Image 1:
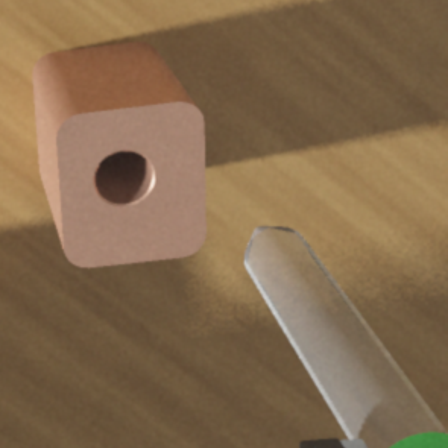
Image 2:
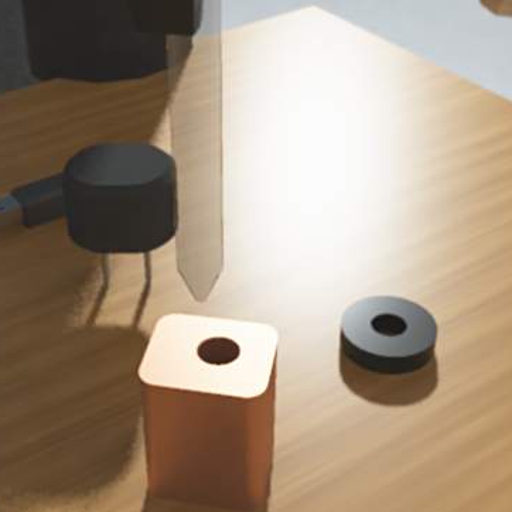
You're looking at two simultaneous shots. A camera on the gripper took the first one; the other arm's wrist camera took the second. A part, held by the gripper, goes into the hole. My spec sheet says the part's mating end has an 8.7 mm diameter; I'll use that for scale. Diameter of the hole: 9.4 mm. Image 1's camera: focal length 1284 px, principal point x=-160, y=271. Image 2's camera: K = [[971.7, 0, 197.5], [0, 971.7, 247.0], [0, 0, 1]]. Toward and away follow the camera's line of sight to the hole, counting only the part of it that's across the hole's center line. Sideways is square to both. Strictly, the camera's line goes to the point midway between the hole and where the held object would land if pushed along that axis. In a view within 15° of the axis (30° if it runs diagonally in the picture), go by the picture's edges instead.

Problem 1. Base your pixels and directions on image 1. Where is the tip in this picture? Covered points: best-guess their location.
x=261, y=232
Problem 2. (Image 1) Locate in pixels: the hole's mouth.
x=124, y=178
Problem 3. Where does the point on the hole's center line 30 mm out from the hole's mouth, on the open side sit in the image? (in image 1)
x=160, y=255
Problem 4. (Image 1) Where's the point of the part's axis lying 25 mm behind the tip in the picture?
x=313, y=311
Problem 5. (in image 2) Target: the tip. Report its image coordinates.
x=200, y=298
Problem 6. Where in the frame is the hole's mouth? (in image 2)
x=218, y=350
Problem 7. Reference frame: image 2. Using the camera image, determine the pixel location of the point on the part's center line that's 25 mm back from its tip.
x=198, y=186
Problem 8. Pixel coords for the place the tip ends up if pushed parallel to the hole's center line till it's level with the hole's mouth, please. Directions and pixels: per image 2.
x=203, y=398
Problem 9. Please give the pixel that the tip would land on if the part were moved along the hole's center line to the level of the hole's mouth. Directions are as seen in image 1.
x=218, y=168
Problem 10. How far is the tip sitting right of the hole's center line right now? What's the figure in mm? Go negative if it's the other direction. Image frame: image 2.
-3
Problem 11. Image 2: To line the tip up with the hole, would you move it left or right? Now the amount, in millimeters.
3 mm right
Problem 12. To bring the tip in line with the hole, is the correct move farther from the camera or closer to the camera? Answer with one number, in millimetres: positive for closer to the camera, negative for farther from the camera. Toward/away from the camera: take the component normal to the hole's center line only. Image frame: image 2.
-15
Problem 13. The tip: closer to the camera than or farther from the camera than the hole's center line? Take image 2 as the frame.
closer
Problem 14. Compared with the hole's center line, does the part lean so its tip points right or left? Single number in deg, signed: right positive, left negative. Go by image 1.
0
